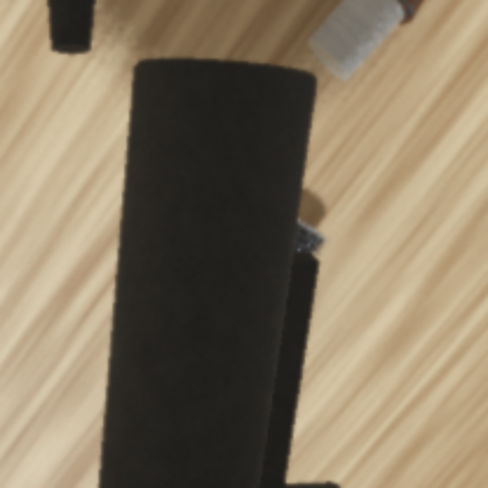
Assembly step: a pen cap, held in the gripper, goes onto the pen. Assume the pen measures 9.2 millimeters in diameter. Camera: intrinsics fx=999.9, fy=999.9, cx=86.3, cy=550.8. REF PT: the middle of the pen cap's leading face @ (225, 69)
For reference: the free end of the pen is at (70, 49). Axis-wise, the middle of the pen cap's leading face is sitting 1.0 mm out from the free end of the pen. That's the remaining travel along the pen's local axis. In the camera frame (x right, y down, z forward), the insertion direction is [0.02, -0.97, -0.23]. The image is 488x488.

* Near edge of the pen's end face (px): (69, 44)
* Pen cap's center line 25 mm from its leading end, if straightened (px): (209, 436)
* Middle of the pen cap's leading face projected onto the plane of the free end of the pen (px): (226, 52)
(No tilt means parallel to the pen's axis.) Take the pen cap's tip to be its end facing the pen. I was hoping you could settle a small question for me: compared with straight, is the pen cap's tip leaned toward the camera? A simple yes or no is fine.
Yes
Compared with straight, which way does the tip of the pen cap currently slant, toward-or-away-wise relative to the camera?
Toward the camera
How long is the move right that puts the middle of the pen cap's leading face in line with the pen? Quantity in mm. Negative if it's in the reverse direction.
-11
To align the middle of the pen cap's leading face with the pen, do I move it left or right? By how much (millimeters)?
Left, 11 mm
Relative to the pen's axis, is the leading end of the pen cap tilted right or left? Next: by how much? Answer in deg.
Right, 4 degrees
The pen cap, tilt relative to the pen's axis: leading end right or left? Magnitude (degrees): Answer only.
Right, 4 degrees
